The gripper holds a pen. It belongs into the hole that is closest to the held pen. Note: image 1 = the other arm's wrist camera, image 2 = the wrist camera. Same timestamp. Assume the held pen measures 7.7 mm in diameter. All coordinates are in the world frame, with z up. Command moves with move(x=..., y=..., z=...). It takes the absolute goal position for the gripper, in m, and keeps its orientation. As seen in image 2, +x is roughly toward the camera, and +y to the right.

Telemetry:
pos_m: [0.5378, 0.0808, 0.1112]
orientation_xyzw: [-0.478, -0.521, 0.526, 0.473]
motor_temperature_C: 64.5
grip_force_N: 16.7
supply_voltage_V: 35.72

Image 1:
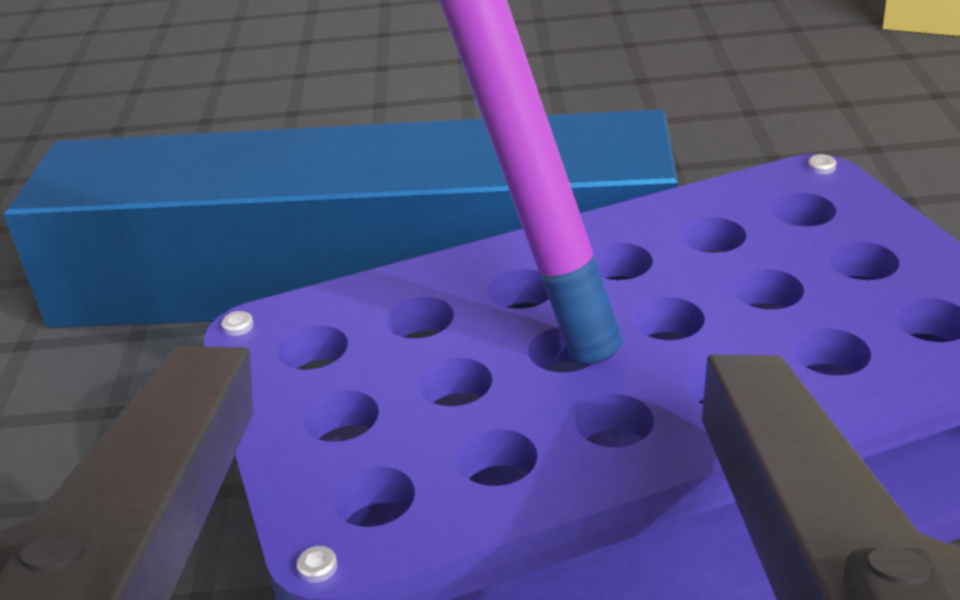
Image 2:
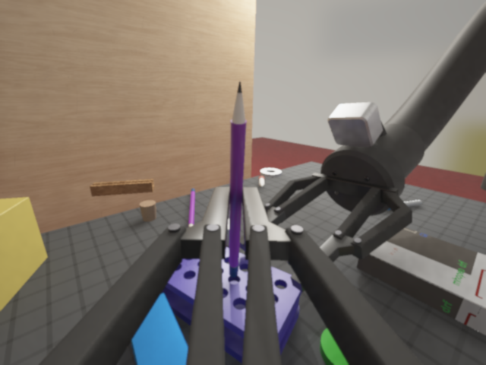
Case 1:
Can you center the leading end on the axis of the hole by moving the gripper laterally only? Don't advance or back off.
move(x=0.5429, y=0.0819, z=0.1112)
